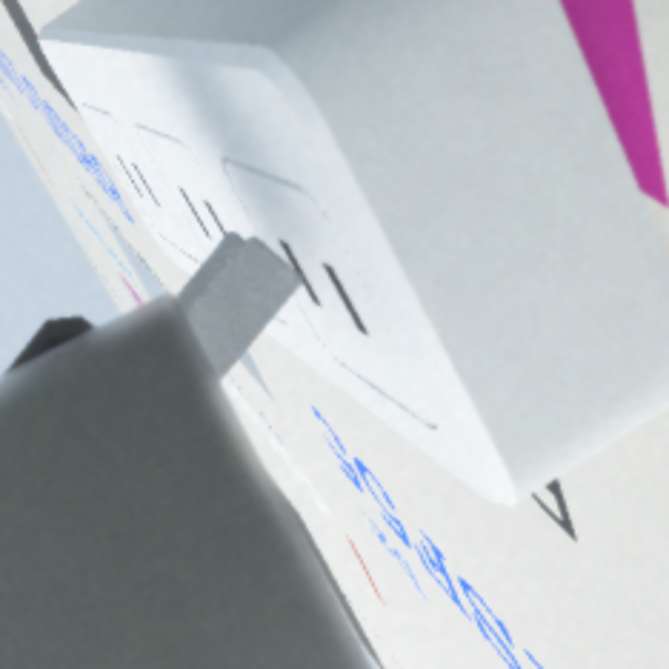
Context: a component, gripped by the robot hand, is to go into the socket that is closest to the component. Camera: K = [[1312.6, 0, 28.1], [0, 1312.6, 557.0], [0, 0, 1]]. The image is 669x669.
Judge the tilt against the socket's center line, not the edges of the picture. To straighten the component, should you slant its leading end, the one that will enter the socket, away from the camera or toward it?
away

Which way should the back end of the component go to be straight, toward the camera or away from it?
Toward the camera, by 6°.

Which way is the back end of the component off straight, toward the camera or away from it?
Away from the camera, by 6°.

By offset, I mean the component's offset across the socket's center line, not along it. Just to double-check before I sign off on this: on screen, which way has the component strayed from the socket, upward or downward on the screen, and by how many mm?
Upward, 6 mm

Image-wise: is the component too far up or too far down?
Too far up

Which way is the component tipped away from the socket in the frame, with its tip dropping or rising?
rising

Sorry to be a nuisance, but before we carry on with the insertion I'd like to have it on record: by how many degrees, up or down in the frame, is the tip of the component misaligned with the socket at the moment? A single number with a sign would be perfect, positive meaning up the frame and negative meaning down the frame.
+17°
